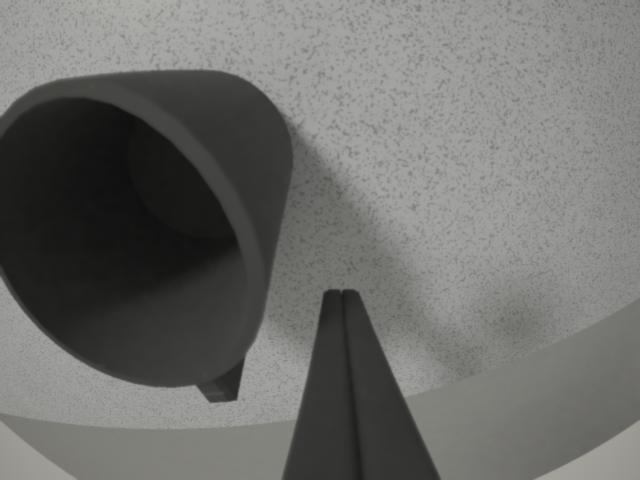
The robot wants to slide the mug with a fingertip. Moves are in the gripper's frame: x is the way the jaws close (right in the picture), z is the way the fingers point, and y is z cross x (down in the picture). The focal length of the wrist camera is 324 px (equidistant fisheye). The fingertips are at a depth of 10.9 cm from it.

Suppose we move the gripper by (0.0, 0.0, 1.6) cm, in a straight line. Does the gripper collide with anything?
No.
